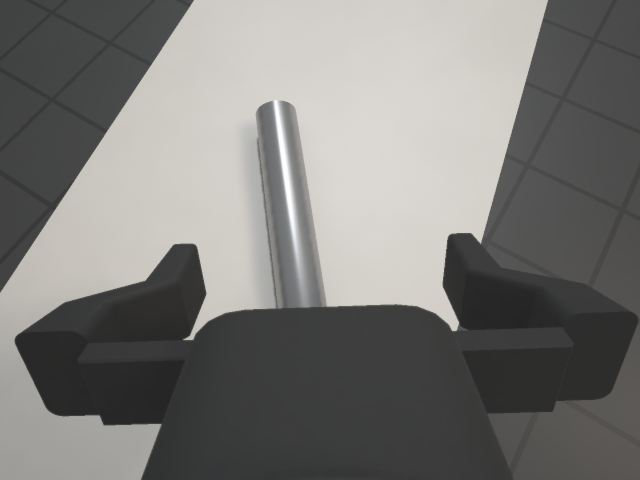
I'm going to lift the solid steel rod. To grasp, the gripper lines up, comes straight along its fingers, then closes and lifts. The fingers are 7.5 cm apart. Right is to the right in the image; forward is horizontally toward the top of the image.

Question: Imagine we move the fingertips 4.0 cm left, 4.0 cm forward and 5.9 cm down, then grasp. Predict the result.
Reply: It's held firmly, and lifts cleanly.

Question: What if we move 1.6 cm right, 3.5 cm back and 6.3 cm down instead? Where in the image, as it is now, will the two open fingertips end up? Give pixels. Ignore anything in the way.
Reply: (274, 397) and (456, 391)

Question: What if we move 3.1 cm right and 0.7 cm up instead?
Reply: (298, 263) and (556, 253)
